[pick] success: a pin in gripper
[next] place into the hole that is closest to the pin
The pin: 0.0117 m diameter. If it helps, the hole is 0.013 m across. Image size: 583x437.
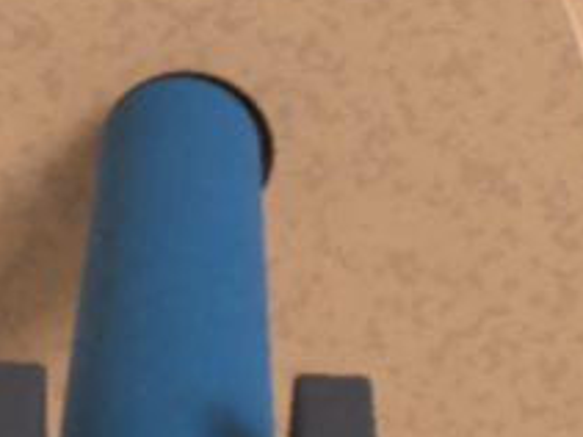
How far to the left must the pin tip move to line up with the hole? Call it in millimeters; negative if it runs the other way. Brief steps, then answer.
Tip at (179, 152), hole at (186, 153)
Gap along the axis ≈ 1.3 mm
Pushed straight in, it lands at (179, 145)
Its miss has a component of 7.0 px to the left
Scale that way ≈ 13.65 px/mm
Offset = 7.0 / 13.65 = 0.5 mm
Answer: -0.5
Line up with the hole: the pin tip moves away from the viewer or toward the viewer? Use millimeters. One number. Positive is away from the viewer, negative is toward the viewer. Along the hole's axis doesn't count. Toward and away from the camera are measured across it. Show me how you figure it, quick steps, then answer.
Tip at (179, 152), hole at (186, 153)
Gap along the axis ≈ 1.3 mm
Pushed straight in, it lands at (179, 145)
Its miss has a component of 8.0 px toward the viewer
Scale that way ≈ 12.52 px/mm
Offset = 8.0 / 12.52 = 0.6 mm
Answer: +0.6
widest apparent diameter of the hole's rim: 176 px
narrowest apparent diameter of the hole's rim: 160 px
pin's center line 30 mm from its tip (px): (170, 359)
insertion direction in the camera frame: [0.00, -0.42, 0.91]
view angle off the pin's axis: 24 degrees
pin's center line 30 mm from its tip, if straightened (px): (170, 359)
